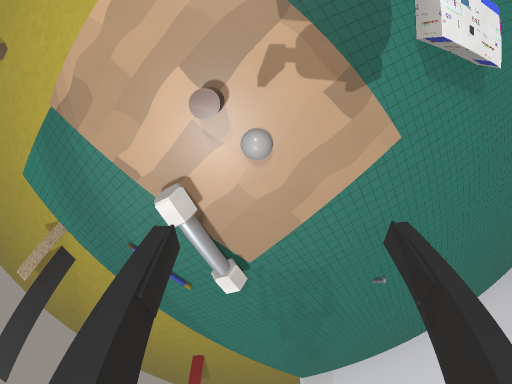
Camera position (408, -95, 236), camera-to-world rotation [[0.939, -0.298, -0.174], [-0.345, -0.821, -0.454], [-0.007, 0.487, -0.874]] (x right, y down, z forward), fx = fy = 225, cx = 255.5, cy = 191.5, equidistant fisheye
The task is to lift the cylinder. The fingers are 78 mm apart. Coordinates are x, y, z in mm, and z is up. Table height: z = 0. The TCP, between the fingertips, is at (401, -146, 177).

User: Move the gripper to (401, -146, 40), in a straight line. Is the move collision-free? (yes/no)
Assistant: yes

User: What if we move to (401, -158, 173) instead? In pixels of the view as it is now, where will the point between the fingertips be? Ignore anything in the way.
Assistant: (294, 251)

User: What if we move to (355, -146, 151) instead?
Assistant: (192, 224)

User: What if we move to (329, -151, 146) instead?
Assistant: (159, 236)

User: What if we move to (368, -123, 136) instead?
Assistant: (200, 163)

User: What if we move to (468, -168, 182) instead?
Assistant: (449, 227)

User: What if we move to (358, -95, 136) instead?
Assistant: (158, 120)

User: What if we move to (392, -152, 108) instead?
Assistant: (265, 174)
